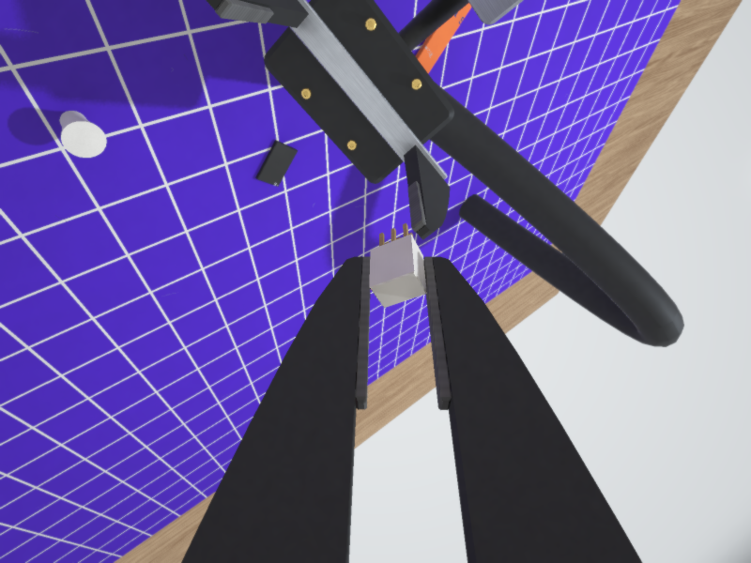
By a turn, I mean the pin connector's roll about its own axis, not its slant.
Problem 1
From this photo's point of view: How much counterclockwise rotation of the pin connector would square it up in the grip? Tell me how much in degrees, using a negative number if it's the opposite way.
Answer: -26
